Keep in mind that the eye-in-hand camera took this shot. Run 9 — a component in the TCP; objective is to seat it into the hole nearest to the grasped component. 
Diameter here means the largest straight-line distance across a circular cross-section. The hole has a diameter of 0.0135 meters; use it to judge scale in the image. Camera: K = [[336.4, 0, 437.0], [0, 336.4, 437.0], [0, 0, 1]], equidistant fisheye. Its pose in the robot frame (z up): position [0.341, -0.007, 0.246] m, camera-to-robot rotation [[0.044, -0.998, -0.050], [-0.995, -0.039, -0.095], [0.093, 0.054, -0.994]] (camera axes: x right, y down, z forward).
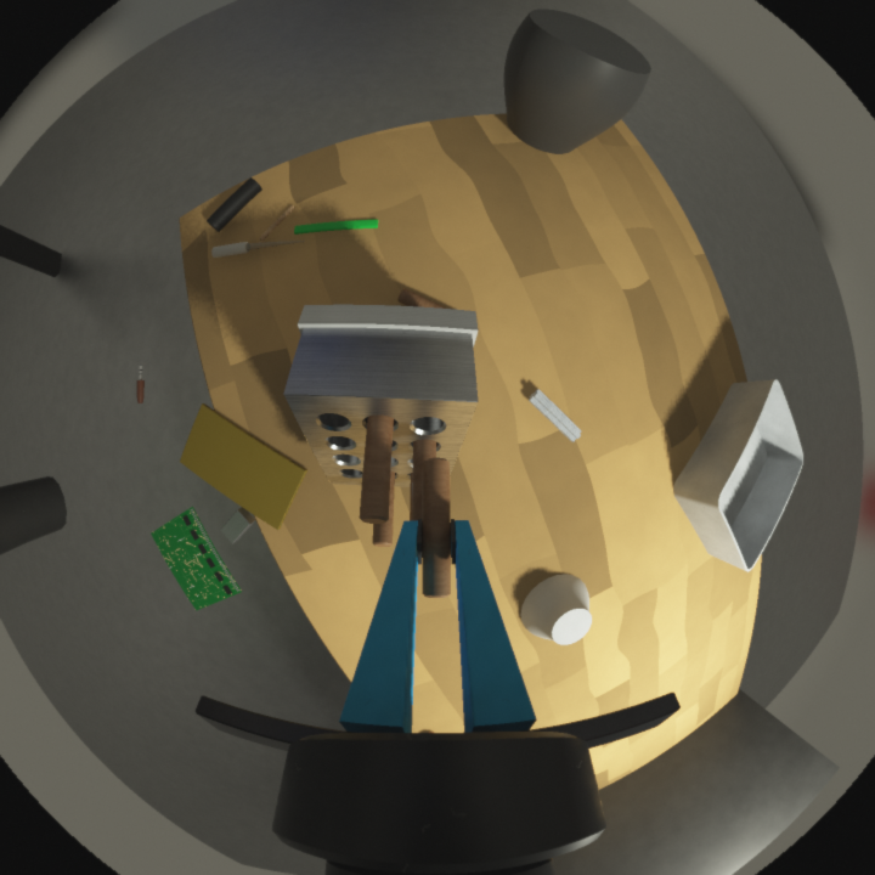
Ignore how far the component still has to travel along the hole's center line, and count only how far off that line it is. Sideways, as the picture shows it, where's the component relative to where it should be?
Too far right

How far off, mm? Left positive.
-3.4 mm

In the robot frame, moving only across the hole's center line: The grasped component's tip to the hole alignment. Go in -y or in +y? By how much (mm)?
+y, 3.5 mm

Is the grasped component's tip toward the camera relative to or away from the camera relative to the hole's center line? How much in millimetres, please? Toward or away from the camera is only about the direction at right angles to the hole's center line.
Away, 1.0 mm

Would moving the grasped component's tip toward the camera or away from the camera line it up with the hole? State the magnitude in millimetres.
Toward, 1.0 mm

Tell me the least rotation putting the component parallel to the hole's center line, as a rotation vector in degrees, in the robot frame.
[0, 9, -1]

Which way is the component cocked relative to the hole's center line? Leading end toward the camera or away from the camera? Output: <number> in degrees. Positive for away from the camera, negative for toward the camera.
-9

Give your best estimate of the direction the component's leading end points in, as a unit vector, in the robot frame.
[0.93, 0.01, -0.36]

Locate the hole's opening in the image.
[428, 426]

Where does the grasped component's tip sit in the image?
[436, 460]

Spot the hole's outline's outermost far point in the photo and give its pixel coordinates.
[428, 433]

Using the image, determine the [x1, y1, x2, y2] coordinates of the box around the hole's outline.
[412, 418, 443, 433]

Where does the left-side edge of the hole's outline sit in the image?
[412, 426]

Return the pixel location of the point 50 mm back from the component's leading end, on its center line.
[436, 582]

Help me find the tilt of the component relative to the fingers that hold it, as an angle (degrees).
48°

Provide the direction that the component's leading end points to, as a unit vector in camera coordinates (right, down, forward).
[-0.01, -0.95, 0.31]

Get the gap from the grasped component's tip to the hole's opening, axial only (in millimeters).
15.7 mm

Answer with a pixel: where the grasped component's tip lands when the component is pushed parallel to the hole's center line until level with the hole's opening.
[435, 427]

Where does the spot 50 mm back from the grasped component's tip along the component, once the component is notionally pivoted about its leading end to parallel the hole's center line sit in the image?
[437, 583]
